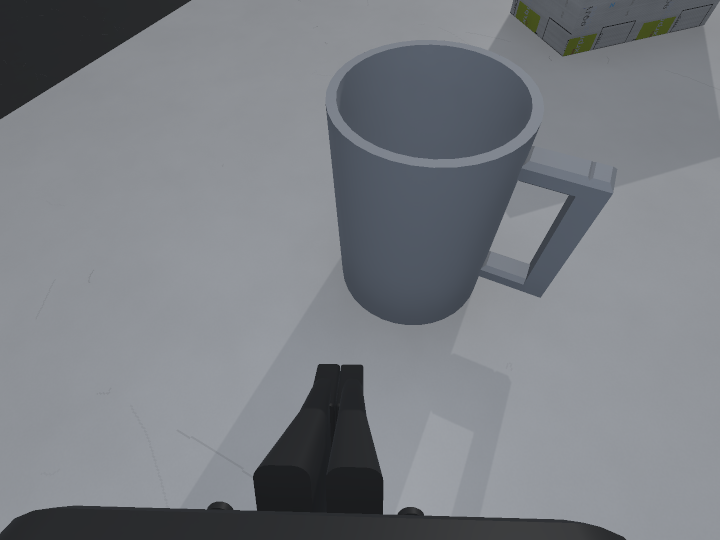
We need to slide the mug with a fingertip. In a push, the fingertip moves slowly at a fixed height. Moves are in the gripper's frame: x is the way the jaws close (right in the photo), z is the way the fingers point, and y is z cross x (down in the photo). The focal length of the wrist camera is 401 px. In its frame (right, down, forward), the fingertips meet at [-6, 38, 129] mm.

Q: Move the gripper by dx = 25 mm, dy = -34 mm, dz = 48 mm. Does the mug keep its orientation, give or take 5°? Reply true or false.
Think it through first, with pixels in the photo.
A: The push goes from [341, 387] to [411, 244].
In the photo, it goes mostly up.
The center of mass is at [430, 213]. Projected to the push's height, it's at [431, 208].
The push's line passes through the center of mass.
Pushing up, through the center of mass, slides it with almost no turn.
Answer: true

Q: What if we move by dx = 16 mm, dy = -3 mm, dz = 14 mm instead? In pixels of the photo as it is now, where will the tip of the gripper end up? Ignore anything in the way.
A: [390, 358]

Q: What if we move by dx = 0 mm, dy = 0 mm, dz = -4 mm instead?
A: [339, 396]
